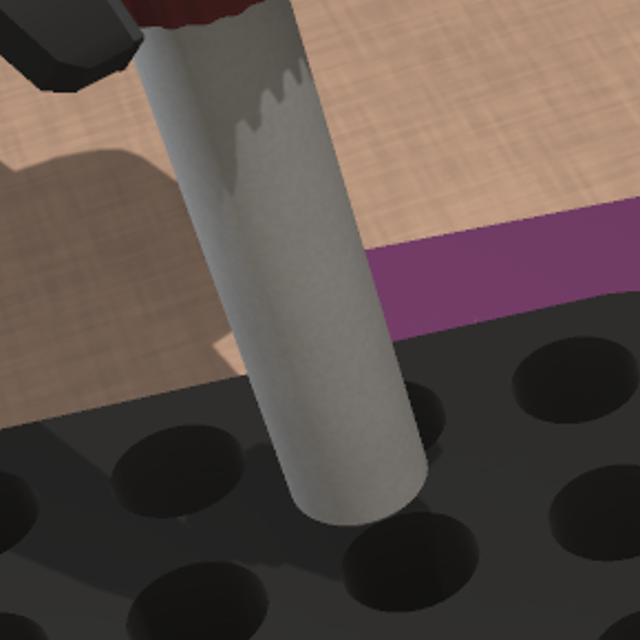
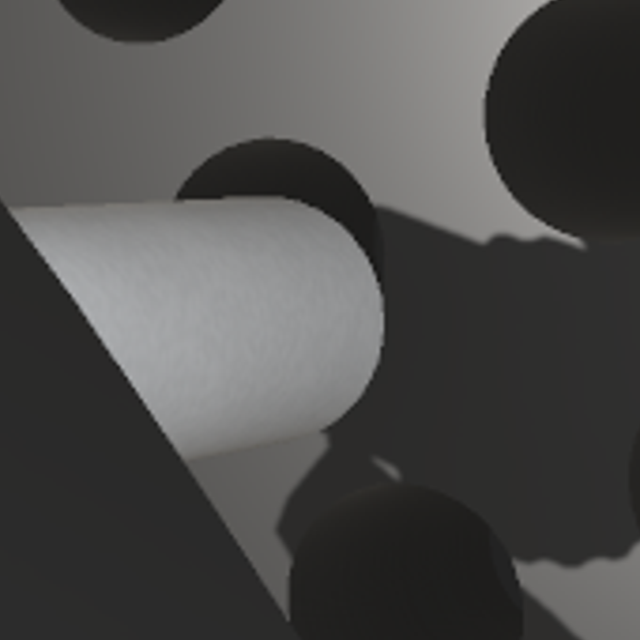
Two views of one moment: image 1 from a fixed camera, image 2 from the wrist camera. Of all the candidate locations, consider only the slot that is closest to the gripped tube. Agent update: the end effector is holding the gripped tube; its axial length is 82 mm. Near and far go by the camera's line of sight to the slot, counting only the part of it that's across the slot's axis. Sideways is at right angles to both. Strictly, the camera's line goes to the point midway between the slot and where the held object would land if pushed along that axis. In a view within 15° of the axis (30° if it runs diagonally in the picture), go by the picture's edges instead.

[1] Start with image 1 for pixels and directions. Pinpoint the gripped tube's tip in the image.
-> (361, 482)
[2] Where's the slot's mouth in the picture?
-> (410, 561)
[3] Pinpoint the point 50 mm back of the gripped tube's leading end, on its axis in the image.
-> (244, 128)
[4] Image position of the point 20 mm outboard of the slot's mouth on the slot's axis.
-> (371, 438)
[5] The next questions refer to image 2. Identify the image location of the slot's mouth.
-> (269, 258)
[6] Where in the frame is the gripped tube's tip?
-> (272, 319)
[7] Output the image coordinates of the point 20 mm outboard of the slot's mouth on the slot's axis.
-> (130, 272)
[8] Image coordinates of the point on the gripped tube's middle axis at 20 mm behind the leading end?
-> (126, 336)
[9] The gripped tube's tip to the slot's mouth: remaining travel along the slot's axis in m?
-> 0.0094 m
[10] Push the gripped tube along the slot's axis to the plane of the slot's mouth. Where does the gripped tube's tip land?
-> (333, 310)
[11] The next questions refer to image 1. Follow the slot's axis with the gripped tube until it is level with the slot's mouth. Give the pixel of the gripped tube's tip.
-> (379, 538)
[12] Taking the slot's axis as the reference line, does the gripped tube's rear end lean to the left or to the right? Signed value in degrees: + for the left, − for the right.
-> 0
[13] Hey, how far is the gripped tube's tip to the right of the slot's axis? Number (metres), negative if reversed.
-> -0.0026
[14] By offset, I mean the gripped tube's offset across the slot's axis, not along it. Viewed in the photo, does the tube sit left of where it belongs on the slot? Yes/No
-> Yes
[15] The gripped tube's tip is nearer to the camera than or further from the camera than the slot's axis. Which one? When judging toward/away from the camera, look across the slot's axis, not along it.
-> further
